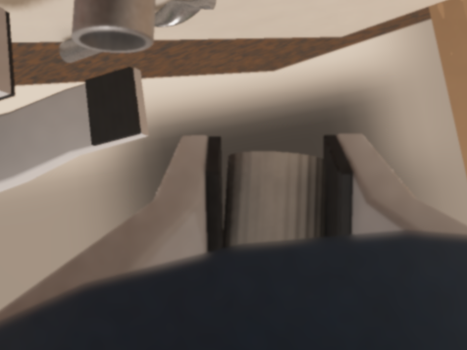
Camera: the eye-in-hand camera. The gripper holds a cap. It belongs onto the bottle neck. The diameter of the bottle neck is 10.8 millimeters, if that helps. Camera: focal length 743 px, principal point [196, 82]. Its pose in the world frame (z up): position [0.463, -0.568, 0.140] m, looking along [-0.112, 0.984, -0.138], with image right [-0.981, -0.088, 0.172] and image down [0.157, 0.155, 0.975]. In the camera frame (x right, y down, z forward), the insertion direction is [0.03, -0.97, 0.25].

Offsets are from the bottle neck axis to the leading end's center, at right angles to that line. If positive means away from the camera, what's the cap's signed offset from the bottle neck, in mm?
+27.6 mm
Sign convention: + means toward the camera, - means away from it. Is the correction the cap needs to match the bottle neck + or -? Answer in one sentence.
The correction is +.
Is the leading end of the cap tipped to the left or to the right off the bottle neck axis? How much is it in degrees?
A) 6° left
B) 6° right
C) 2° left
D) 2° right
D
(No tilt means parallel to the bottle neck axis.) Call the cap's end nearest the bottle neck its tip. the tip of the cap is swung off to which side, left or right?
right
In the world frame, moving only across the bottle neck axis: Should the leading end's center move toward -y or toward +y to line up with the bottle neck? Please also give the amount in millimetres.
-y, 25.1 mm
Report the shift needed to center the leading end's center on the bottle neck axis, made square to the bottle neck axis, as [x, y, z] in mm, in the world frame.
[25.8, -25.1, -7.8]
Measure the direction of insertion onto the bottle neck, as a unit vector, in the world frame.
[-0.21, 0.09, -0.97]
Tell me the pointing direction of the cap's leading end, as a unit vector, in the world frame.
[-0.25, 0.08, -0.96]
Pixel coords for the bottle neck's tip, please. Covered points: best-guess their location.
[112, 41]
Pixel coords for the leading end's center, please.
[277, 159]
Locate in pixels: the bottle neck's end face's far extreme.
[117, 53]
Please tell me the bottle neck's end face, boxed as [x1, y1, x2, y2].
[71, 28, 153, 53]
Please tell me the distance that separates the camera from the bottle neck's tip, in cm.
9.8 cm
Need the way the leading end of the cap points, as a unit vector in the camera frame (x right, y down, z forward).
[0.07, -0.97, 0.24]
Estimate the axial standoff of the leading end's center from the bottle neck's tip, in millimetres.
10.9 mm
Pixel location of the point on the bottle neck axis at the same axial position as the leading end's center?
[107, 122]
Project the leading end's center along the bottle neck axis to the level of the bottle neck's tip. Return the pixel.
[277, 94]
